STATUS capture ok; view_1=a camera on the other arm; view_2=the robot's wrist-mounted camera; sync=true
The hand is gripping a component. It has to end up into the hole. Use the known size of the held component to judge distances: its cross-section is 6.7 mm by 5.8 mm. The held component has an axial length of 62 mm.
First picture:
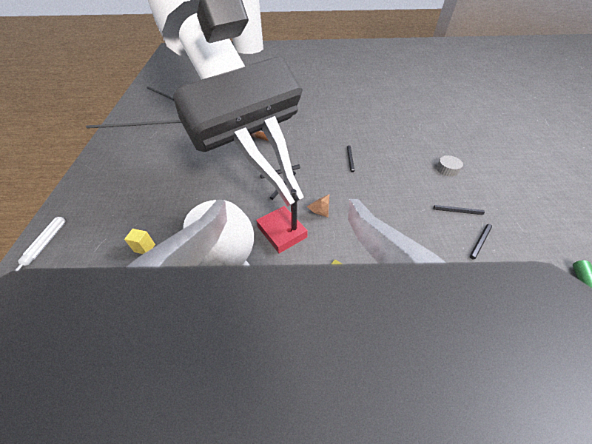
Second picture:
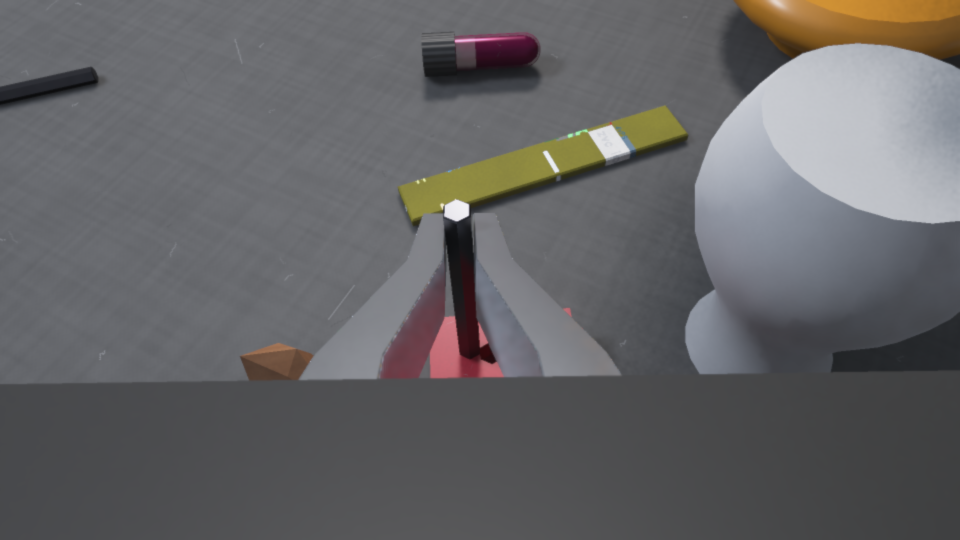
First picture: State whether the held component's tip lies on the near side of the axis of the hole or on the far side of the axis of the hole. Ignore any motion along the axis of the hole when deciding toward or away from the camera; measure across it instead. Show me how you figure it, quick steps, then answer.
The first picture: lower end at [294, 228], hole at [289, 230]
The second picture: lower end at [469, 349], hole at [491, 352]
Let g be the gap along the axis, d the offset away from the first picture's camera, and s the offset to the right in the first picture
s ≈ 5.7 mm
In the first picture it looks 1.7 mm out along the axis: 0.62 g + 0.78 d - 0.01 s = 1.7
In the second picture it looks 1.1 mm out along the axis: 0.47 g - 0.75 d + 0.46 s = 1.1
Solving: g = 0.2 mm, d = 2.1 mm
Final answer: far side

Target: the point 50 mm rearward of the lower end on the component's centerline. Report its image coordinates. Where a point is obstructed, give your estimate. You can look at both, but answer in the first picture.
[293, 198]

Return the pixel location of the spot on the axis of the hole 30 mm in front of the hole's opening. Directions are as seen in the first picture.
[288, 213]

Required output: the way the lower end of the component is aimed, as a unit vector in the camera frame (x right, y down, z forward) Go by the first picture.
[0.00, 0.65, 0.76]

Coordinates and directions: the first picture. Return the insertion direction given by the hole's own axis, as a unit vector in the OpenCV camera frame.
[0.00, 0.65, 0.76]

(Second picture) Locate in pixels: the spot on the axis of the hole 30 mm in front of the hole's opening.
[488, 295]

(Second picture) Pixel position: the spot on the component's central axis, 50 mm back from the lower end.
[459, 243]

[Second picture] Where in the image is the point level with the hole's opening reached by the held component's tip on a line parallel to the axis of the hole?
[469, 350]

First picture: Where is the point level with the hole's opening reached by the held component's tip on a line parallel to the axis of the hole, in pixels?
[294, 228]

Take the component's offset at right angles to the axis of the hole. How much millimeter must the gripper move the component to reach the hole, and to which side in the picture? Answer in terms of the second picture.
5.9 mm to the right

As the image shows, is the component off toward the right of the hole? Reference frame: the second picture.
No
